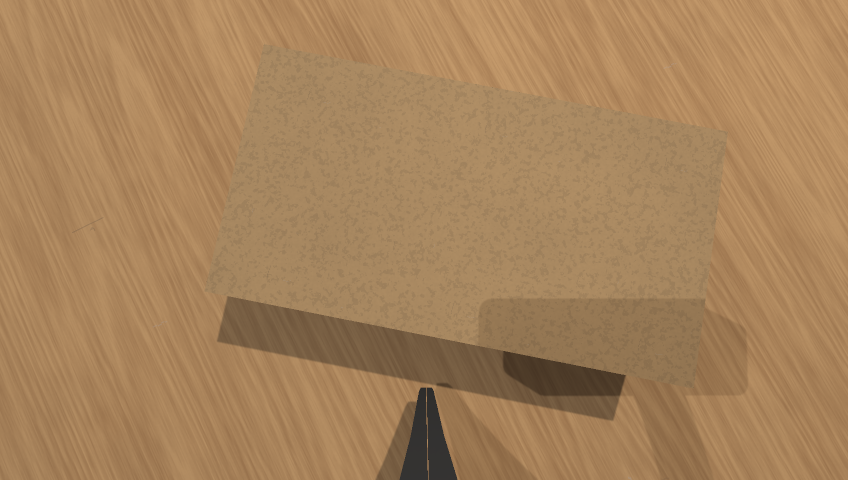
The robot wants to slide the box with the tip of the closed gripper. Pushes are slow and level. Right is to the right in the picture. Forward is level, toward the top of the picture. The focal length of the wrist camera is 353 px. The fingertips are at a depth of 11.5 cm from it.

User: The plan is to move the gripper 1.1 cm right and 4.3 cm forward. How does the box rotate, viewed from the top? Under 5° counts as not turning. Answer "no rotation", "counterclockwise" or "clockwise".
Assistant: no rotation

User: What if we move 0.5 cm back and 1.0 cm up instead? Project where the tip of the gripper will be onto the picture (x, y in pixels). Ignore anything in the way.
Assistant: [426, 419]

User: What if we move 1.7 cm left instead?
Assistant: [374, 391]

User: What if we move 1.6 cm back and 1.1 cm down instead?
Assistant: [426, 425]

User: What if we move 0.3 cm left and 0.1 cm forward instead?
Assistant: [415, 387]

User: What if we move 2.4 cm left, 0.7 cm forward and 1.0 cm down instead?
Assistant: [356, 360]

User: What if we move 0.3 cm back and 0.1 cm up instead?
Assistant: [426, 400]
